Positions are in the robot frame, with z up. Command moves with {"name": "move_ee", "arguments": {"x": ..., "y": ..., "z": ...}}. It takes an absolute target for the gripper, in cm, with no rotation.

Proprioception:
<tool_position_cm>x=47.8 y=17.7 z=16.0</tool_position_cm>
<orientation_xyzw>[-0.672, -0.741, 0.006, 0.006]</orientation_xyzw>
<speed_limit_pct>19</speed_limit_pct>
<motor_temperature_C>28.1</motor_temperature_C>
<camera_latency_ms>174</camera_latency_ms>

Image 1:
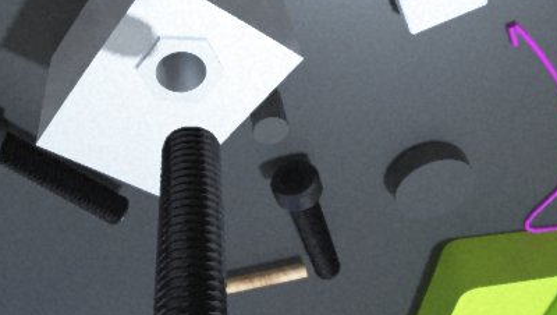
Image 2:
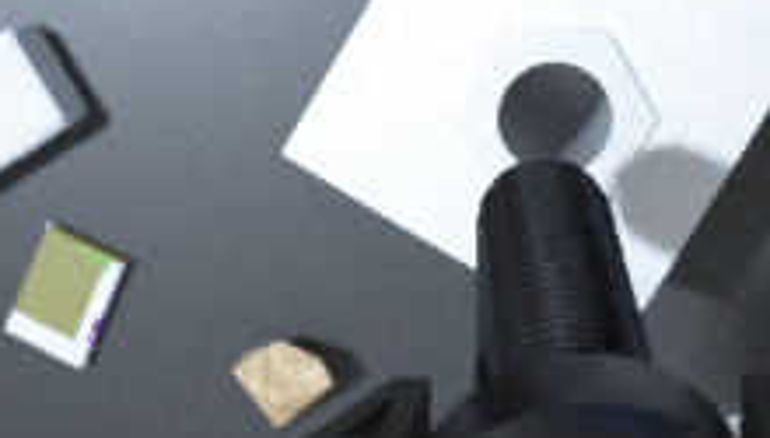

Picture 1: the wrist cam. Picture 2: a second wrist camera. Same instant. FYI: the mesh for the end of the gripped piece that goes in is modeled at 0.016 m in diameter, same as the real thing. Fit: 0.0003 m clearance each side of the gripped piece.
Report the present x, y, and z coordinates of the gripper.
x=47.8 y=17.7 z=16.0
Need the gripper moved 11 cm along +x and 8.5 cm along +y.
{"name": "move_ee", "arguments": {"x": 58.8, "y": 26.2, "z": 16.0}}
